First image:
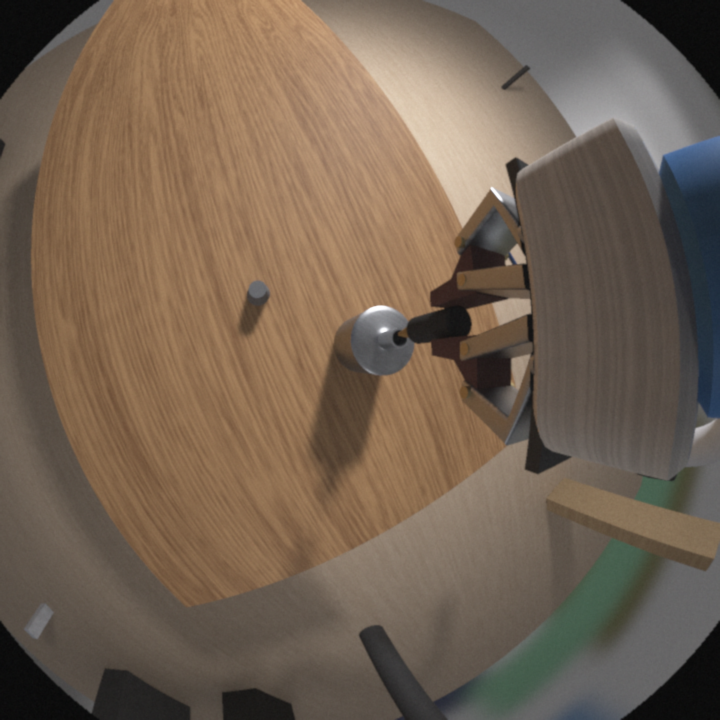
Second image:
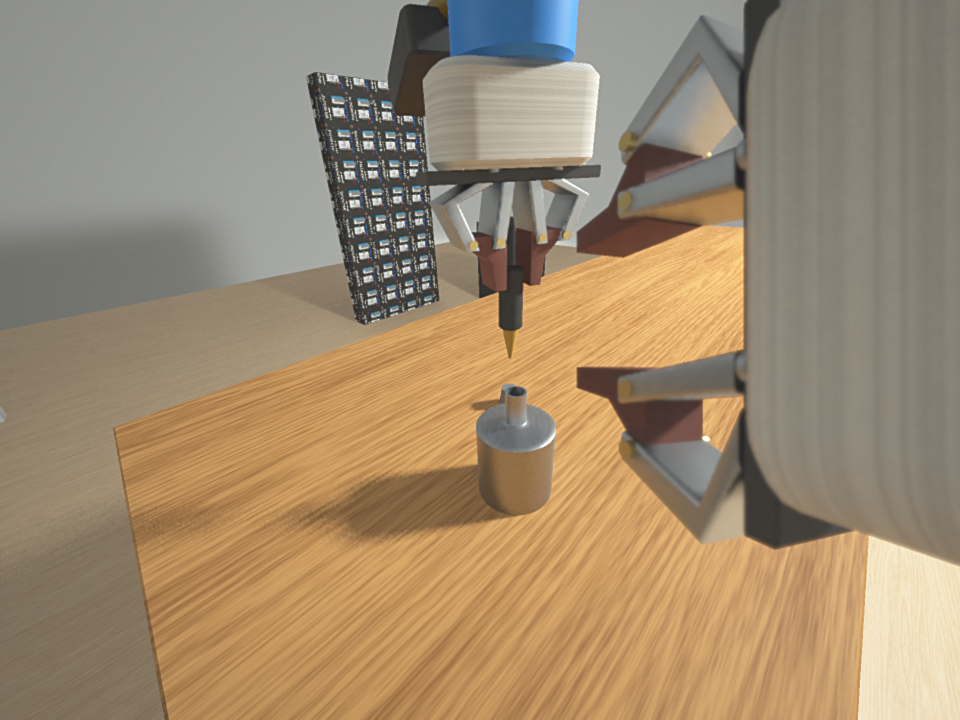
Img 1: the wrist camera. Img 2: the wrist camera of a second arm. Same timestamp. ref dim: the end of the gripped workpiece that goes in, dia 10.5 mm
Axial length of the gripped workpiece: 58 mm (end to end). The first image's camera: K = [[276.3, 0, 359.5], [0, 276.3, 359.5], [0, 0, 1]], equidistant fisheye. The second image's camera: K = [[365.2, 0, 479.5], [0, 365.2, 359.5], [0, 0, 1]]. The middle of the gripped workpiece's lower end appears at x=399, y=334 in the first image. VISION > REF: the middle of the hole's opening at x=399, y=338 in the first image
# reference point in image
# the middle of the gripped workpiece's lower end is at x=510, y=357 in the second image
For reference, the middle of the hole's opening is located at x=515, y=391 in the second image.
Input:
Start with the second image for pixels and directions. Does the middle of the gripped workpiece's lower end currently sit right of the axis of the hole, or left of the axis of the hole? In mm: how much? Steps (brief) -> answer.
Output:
Leading end at x=510, y=357, hole at x=515, y=391
Gap along the axis ≈ 19.6 mm
Pushed straight in, it lands at x=510, y=383
Its miss has a component of 6.0 px left
Scale that way ≈ 1.53 px/mm
Offset = 6.0 / 1.53 = 3.9 mm
Answer: Left, 3.9 mm
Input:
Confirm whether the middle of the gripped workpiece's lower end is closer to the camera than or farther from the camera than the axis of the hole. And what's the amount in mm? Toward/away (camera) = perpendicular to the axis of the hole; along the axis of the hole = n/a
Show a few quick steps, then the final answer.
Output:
The second image: leading end at x=510, y=357, hole at x=515, y=391
The first image: leading end at x=399, y=334, hole at x=399, y=338
Let g be the gap along the axis, d the offset away from the second image's camera, and s the offset to the right in the second image
s ≈ -3.9 mm
In the second image it looks 21.4 mm out along the axis: 0.84 g + 0.54 d + 0.01 s = 21.4
In the first image it looks 0.3 mm out along the axis: 0.46 g - 0.71 d + 0.54 s = 0.3
Solving: g = 19.6 mm, d = 9.3 mm
Answer: Farther, 9.3 mm
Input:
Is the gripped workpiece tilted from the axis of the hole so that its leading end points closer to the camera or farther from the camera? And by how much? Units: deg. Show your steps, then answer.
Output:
Leading end at x=510, y=357
50 mm back along its center line: x=510, y=281
If it were straight, that would be at x=510, y=281
The difference has a component of 0.1 px farther from the camera
At about 0.47 px/mm, that's 0.1 / 0.47 = 0.2 mm
Its tail end leans asin(0.2 / 50) = 0° that way
Answer: 0°
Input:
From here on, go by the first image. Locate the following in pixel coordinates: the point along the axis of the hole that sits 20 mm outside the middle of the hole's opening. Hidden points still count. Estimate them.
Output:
x=414, y=335
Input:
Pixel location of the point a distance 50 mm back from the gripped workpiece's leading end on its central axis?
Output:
x=449, y=323
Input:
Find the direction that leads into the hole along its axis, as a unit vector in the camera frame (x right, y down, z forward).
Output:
[-0.32, 0.00, 0.95]
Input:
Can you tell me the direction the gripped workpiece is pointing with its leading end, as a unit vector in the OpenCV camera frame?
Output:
[-0.32, 0.01, 0.95]
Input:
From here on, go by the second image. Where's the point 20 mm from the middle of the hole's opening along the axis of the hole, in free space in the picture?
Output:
x=516, y=364
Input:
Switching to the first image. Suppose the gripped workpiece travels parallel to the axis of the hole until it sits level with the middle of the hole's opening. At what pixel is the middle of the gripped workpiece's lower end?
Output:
x=386, y=336
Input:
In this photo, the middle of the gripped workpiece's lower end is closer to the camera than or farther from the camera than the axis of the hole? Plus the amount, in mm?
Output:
Closer, 9.7 mm
